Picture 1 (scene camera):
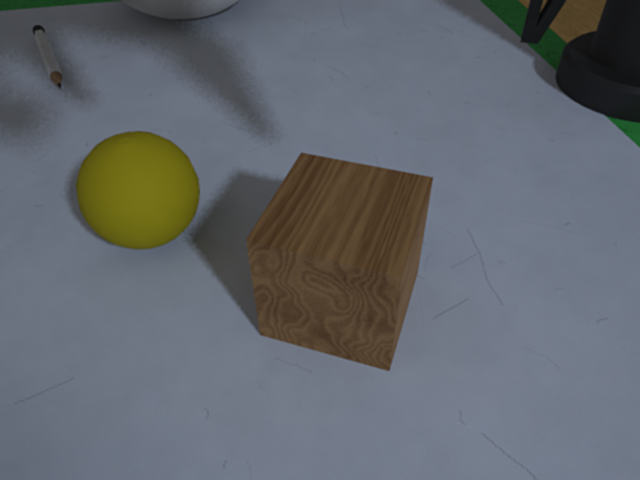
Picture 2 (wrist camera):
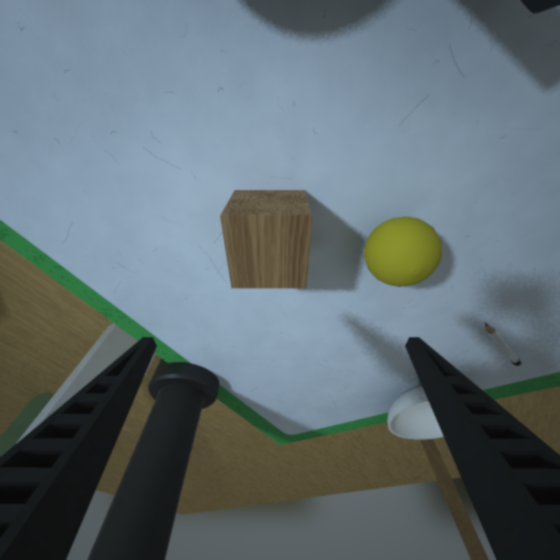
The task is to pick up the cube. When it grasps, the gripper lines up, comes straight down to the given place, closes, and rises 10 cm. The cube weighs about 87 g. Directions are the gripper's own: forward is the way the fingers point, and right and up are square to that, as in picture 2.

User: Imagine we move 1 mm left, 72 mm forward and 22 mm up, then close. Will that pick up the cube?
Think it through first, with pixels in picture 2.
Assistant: Open fingertips: (192, 223) and (365, 223)
Their height above the table: 46 mm
Way in: clear.
The fingers overlap it by 7 mm from their tips.
Width at the pads: 53 mm
Once gripped, the pads press on it head-on.
Weight: about 87 g
Center of mass: (269, 237), 19 mm horizontally from the middle of where it's gripped
The pads can hold that.
Answer: Yes.
